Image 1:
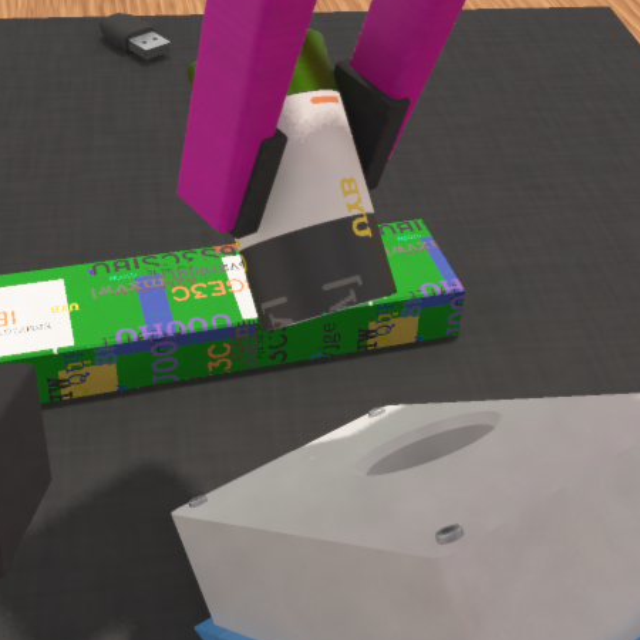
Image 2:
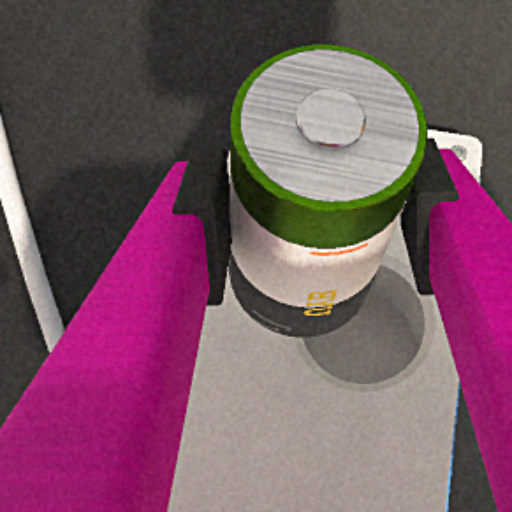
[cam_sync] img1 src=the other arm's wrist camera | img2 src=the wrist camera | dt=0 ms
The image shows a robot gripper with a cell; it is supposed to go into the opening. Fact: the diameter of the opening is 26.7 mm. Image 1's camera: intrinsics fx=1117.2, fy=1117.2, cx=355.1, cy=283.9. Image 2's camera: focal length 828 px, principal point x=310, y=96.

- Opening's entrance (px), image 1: x=427, y=442
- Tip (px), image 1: x=330, y=313
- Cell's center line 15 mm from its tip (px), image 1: x=307, y=235
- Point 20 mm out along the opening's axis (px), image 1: x=391, y=346
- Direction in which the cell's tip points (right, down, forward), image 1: [0.28, 0.96, -0.02]
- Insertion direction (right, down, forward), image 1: [0.35, 0.93, 0.07]
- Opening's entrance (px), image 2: x=362, y=317
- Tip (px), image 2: x=300, y=267
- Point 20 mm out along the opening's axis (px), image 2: x=365, y=284
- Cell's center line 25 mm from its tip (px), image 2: x=313, y=205
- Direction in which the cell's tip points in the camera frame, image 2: [-0.09, 0.56, 0.83]
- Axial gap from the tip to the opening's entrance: 30.8 mm
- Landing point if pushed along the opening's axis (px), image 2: x=306, y=320
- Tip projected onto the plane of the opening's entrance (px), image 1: x=388, y=467

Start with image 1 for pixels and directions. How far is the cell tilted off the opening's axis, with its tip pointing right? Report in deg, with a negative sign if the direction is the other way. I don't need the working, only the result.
-4.3

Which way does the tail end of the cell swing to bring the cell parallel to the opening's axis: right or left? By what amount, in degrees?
4.3° left

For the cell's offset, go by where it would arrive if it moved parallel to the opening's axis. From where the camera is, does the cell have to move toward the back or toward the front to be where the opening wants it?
back

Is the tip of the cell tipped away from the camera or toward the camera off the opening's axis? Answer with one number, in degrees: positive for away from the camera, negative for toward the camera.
-5.0

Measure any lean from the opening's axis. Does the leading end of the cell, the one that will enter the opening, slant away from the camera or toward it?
toward
